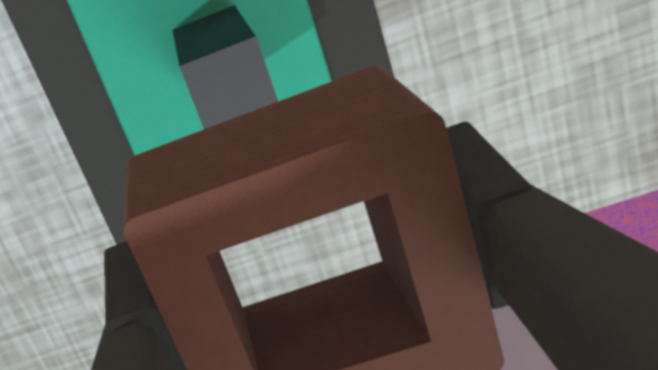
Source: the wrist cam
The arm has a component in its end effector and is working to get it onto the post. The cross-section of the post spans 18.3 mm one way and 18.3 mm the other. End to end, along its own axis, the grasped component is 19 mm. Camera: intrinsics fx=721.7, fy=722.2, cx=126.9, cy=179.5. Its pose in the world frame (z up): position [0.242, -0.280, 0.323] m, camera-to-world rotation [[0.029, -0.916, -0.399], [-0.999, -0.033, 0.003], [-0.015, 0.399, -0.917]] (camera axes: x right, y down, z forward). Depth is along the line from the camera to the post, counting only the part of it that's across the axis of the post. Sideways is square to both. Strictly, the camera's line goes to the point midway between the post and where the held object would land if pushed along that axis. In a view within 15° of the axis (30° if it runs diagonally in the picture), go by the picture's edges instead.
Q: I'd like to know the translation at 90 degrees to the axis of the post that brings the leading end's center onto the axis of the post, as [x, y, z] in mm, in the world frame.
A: [-1.5, -0.3, 0.0]
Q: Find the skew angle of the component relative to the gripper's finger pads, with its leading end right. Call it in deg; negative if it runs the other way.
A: 0
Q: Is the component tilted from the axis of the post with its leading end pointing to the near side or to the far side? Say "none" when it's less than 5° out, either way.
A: none
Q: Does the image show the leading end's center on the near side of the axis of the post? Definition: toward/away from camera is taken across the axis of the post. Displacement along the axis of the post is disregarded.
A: yes
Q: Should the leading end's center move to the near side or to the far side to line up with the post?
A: far side
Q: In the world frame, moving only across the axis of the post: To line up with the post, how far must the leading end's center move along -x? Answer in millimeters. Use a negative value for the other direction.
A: 2
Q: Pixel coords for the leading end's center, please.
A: [289, 224]
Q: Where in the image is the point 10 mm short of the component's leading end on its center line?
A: [305, 261]
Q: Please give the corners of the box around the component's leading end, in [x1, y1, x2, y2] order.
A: [122, 60, 445, 360]
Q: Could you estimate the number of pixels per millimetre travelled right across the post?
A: 4.4
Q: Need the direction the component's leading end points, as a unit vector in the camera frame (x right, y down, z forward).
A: [0.02, -0.40, 0.92]
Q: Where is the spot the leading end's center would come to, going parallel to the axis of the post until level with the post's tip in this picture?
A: [229, 81]
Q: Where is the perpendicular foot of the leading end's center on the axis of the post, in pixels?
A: [290, 234]
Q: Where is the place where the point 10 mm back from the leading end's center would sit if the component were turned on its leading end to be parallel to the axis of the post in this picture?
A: [305, 261]
